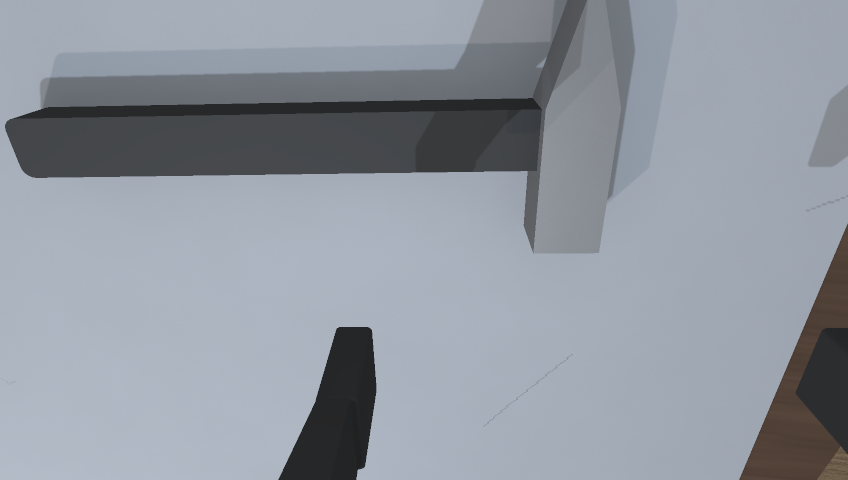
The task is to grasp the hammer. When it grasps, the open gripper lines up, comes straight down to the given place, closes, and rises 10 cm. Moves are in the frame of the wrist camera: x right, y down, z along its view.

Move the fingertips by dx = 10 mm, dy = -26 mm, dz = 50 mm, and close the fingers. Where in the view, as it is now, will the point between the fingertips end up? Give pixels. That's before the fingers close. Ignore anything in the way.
(570, 248)

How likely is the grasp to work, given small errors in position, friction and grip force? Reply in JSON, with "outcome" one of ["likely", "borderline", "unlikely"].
{"outcome": "likely"}
